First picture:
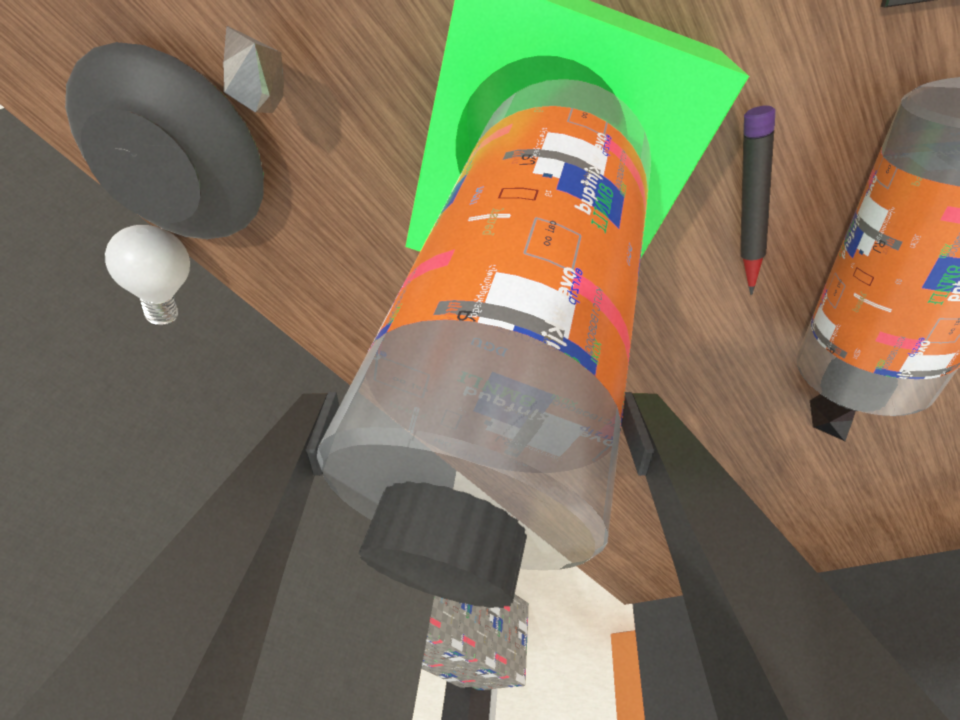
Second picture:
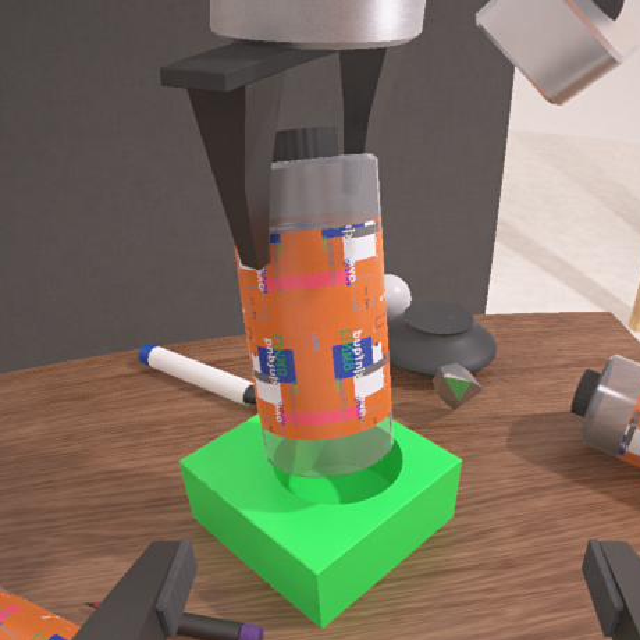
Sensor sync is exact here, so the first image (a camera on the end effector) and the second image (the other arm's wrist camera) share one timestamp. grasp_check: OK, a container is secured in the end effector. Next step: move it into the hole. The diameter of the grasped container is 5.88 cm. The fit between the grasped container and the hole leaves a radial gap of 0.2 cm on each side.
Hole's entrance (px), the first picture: (539, 153)
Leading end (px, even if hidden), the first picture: (562, 166)
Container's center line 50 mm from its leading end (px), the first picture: (533, 260)
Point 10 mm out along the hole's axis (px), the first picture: (538, 163)
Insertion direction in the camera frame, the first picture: [0.11, -0.67, 0.73]
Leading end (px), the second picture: (329, 447)
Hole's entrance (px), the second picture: (337, 458)
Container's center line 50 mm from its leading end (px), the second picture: (318, 343)
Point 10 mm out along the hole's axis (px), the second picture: (337, 442)
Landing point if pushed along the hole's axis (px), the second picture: (330, 468)
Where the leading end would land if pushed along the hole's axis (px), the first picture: (561, 152)
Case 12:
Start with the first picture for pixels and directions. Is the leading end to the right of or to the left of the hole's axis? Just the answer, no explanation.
Right
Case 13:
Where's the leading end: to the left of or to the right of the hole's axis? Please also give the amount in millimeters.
Right, 8 mm
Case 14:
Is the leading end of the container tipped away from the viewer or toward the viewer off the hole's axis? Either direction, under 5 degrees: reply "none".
Toward
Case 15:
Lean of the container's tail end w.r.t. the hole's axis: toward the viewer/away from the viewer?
Away
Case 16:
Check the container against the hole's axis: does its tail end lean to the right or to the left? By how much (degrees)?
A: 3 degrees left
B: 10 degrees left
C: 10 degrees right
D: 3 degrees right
B
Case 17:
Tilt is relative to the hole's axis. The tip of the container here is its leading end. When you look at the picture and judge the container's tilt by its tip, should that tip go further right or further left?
The tip should go further left.
